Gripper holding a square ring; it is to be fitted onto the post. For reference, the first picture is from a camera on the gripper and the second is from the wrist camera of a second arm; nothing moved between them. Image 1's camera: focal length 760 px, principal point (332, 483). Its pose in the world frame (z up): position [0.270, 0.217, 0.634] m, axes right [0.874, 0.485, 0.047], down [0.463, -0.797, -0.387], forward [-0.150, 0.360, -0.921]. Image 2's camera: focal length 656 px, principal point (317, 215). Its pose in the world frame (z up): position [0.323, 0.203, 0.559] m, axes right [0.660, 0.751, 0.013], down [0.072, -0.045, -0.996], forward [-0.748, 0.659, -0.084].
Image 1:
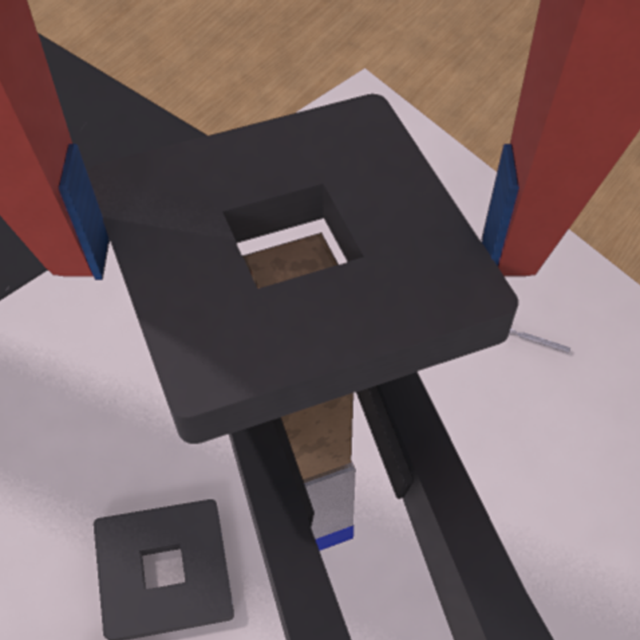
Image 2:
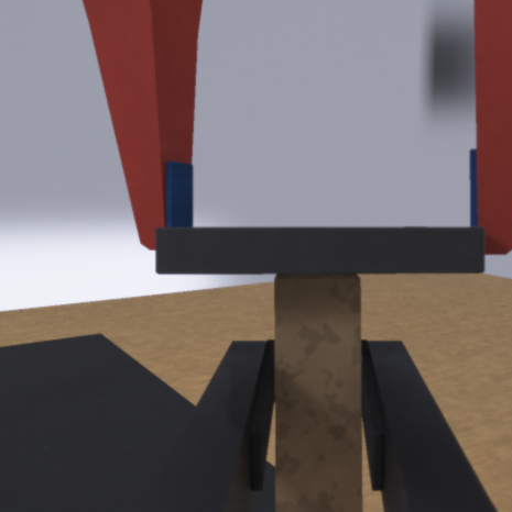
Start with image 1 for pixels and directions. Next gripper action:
It's lined up and straight, so slide it straight on.
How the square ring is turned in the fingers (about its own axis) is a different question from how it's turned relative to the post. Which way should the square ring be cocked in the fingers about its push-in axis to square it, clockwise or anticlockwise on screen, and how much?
clockwise, 21.6°
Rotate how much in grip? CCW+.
-21.6°
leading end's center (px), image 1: (293, 267)
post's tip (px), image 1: (293, 270)
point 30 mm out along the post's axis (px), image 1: (281, 91)
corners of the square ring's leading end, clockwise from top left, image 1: (96, 203), (378, 127), (514, 340), (183, 450)
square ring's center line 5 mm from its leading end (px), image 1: (292, 243)
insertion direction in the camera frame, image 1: [0.00, 0.47, 0.89]
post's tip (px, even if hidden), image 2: (316, 267)
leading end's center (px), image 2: (316, 264)
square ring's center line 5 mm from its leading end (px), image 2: (316, 237)
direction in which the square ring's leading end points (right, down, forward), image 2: [0.00, 1.00, -0.02]
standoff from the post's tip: 1 mm
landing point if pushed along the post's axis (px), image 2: (316, 267)
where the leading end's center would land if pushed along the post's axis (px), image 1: (294, 270)
